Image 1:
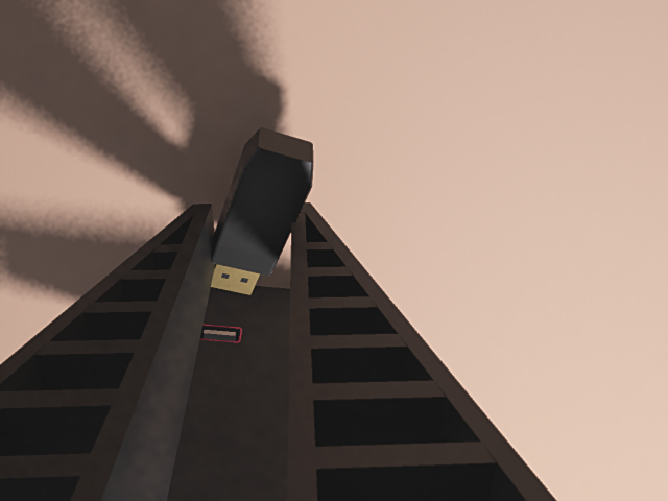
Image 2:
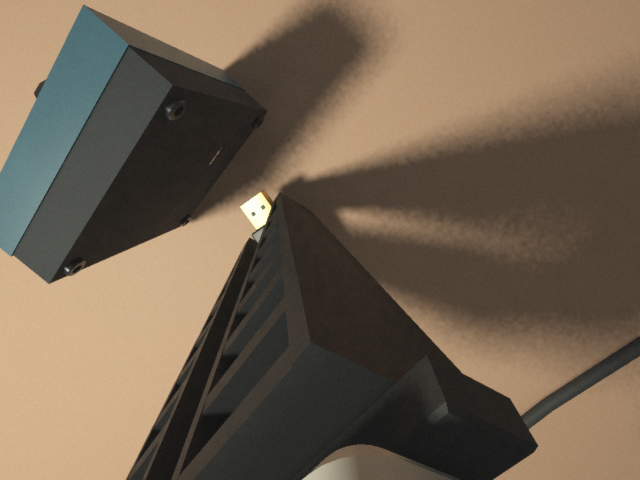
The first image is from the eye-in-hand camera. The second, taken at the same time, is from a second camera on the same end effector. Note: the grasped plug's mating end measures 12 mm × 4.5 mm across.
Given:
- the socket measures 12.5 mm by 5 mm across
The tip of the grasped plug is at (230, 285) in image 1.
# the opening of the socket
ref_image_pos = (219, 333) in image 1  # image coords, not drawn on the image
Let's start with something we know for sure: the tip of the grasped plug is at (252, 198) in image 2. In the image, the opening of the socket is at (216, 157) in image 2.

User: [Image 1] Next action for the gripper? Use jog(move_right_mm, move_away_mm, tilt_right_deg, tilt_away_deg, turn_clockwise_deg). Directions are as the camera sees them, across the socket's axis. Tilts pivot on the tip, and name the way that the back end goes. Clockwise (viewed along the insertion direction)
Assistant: jog(-3.5, -0.4, -15, 1, 4)
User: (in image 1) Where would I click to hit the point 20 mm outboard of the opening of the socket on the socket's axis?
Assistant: (217, 289)
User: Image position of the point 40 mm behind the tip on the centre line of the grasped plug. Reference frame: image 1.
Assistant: (273, 176)
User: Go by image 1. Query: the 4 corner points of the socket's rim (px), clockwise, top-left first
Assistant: (199, 325), (241, 328), (238, 342), (196, 338)
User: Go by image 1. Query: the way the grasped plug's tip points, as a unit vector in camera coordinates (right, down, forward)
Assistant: [-0.36, 0.67, 0.65]
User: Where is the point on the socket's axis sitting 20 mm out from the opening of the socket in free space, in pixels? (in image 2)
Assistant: (253, 190)
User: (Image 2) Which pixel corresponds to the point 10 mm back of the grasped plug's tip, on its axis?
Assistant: (266, 217)
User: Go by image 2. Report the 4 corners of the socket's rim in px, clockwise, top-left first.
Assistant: (222, 145), (227, 145), (210, 168), (205, 169)
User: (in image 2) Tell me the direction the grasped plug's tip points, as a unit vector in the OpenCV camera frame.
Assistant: [-0.56, -0.81, -0.16]
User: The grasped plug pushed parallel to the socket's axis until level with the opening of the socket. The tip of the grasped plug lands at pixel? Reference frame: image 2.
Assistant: (212, 163)
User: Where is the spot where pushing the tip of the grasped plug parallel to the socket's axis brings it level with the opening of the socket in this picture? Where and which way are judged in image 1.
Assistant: (230, 331)
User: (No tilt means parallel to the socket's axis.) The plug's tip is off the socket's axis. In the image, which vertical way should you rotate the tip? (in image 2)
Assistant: Down
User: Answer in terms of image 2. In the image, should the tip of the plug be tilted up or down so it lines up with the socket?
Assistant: down
